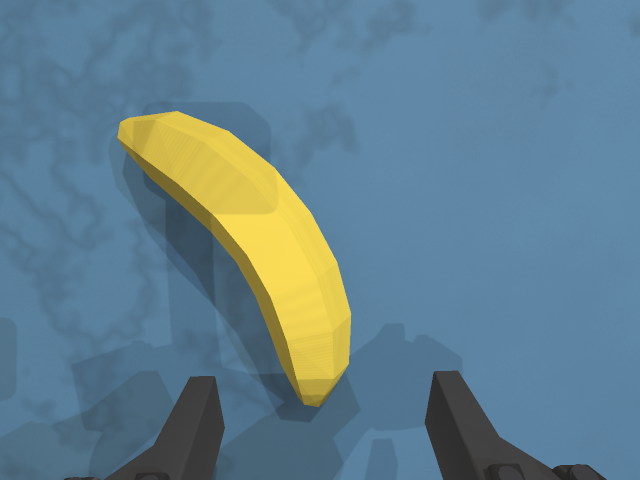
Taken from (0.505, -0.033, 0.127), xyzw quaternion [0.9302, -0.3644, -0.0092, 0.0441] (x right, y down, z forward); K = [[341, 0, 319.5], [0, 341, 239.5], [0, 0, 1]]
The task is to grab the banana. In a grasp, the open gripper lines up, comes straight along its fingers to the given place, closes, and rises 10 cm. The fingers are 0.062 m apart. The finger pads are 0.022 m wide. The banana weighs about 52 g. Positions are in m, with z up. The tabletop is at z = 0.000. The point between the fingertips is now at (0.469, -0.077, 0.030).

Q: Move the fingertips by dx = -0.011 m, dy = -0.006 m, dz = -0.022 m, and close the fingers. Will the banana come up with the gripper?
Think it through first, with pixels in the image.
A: Open fingertips: (226, 400) and (396, 396)
Their height above the table: 0.008 m
Way in: clear.
The fingers overlap it by 0.006 m from their tips.
They meet a corner or a slope.
That's too steep for friction to hold.
Answer: No
